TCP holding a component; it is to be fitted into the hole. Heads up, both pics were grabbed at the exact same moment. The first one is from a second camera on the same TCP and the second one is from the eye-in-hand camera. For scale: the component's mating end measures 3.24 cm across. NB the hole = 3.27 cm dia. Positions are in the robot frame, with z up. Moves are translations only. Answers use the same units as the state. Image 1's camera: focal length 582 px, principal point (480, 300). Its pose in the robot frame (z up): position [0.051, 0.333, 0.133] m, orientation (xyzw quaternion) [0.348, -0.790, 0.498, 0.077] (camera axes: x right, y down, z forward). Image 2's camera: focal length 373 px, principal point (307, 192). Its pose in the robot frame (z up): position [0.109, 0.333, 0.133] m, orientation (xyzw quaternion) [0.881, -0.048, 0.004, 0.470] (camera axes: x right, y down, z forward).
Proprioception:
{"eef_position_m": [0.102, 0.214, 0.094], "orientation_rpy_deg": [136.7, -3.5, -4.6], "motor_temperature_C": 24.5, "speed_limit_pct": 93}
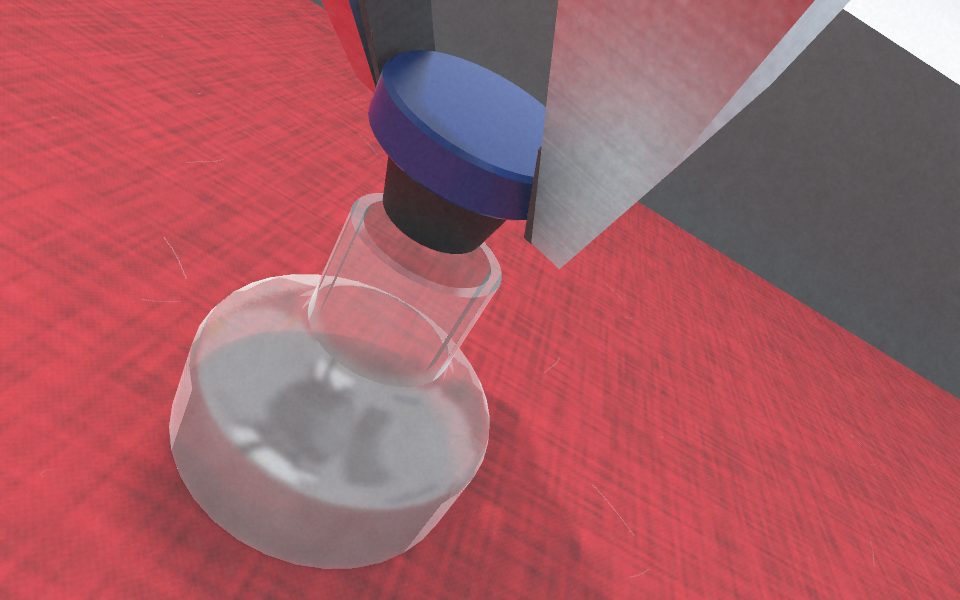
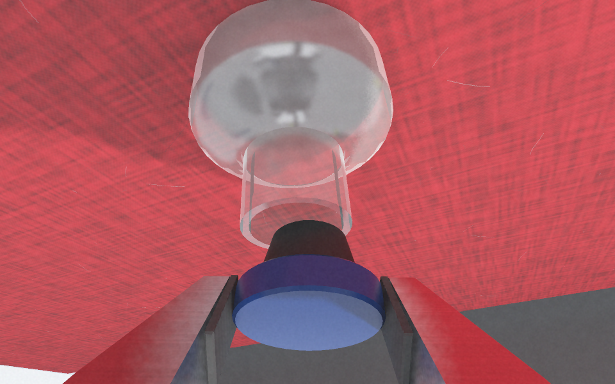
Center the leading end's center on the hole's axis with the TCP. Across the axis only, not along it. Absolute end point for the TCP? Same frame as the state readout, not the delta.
[0.098, 0.218, 0.094]
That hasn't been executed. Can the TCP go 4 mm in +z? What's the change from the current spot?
[0.000, 0.000, 0.004]
